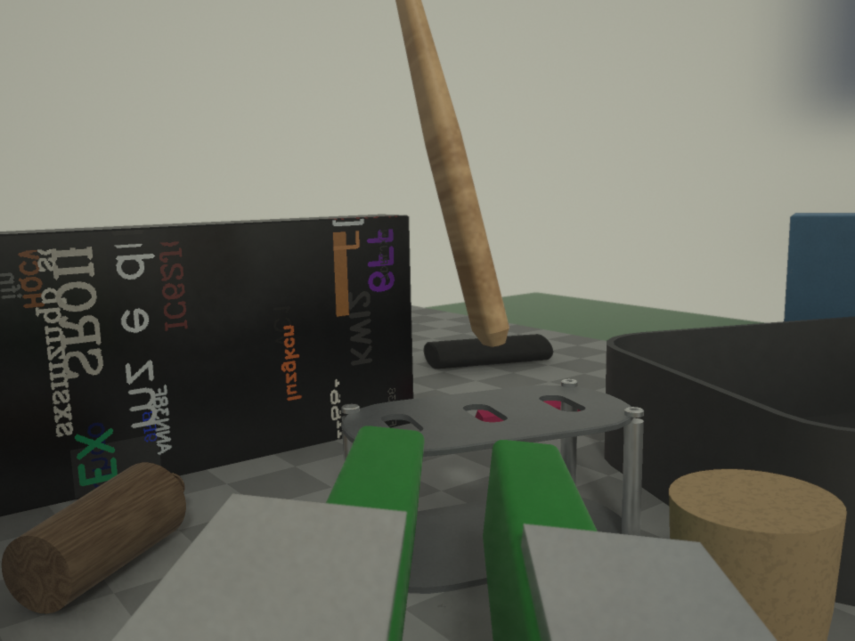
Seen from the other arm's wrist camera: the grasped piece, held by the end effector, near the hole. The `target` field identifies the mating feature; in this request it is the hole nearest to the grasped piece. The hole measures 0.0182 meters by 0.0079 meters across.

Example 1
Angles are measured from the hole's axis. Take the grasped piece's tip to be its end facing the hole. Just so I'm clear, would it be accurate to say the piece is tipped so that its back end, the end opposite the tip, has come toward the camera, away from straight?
No

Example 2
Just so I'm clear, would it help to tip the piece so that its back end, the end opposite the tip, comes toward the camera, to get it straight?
Yes

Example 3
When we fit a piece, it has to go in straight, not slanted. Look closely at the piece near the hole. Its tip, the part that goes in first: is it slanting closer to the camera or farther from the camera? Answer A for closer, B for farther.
A

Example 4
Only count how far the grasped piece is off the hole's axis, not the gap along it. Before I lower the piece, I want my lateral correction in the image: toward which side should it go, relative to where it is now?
The left.

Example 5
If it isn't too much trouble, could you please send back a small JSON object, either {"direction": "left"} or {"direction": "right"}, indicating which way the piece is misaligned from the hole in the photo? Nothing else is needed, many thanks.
{"direction": "right"}

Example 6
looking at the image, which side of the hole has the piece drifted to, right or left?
right

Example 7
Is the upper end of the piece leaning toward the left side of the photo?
Yes

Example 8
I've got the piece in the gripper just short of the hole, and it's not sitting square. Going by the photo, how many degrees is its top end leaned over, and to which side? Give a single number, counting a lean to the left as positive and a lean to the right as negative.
13.5°

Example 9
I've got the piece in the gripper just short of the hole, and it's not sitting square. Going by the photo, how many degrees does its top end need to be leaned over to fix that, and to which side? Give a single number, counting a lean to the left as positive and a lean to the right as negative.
-13.5°
